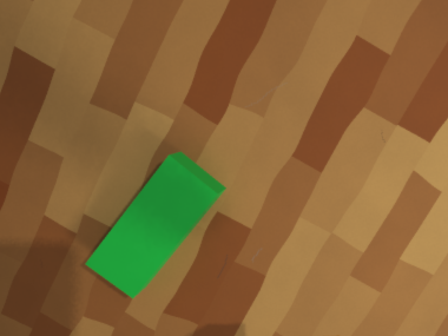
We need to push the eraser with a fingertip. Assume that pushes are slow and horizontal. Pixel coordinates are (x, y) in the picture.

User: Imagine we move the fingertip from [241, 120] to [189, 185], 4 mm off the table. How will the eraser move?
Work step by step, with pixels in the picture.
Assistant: In the picture, it goes mostly down.
The center of mass is at [156, 225].
The push's line passes through the center of mass.
Pushing down, through the center of mass, slides it with almost no turn.
Answer: It slides along with almost no turn.
